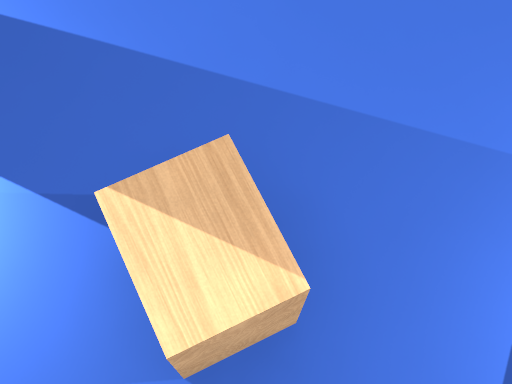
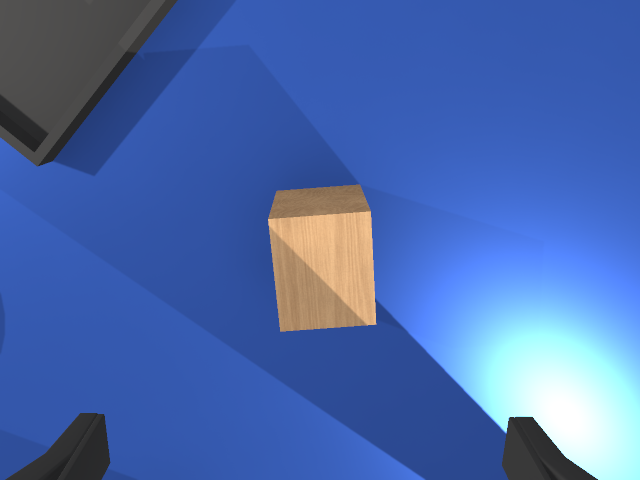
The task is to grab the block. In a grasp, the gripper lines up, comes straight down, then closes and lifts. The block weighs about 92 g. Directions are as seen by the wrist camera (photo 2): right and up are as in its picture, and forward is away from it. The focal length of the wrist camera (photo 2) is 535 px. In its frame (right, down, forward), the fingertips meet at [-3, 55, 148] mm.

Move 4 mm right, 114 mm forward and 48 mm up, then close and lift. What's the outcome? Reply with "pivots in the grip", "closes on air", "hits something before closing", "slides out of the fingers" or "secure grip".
secure grip
